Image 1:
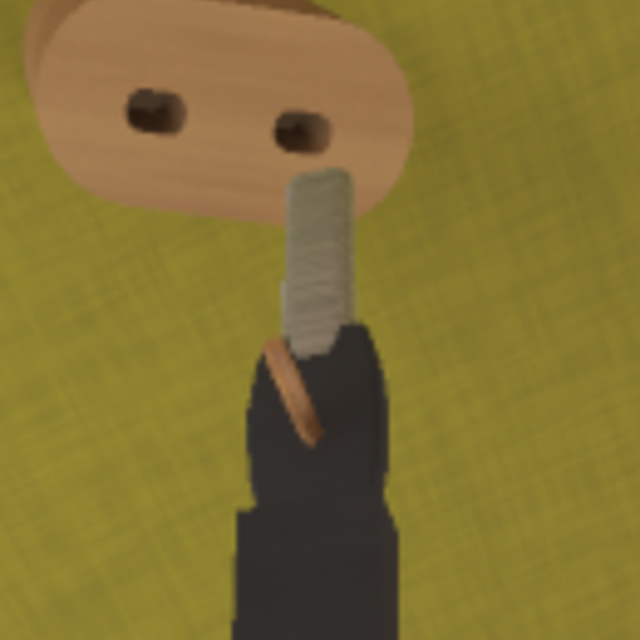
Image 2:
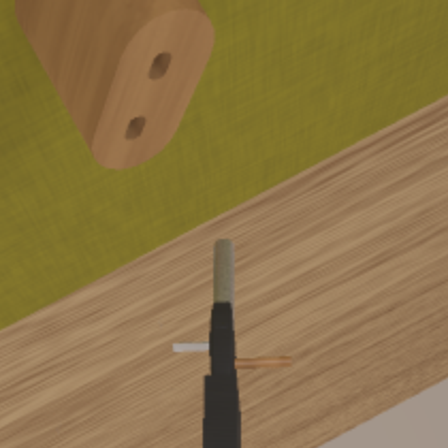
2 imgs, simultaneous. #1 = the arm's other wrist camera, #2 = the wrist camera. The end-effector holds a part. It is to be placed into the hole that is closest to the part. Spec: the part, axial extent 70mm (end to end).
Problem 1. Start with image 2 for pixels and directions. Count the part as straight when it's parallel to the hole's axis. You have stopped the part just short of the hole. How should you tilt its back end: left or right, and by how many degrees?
Right, 21°

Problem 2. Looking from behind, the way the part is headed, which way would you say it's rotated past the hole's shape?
Counterclockwise.

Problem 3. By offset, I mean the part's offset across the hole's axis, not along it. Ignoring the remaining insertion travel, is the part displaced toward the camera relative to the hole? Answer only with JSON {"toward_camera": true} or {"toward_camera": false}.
{"toward_camera": true}

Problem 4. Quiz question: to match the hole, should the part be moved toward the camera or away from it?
Away from it

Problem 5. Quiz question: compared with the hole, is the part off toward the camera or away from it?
Toward it

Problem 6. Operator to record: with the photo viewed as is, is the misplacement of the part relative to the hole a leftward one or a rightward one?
Rightward

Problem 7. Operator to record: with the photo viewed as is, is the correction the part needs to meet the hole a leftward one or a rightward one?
Leftward

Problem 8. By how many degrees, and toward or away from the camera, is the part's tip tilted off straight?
27 degrees, away from the camera.
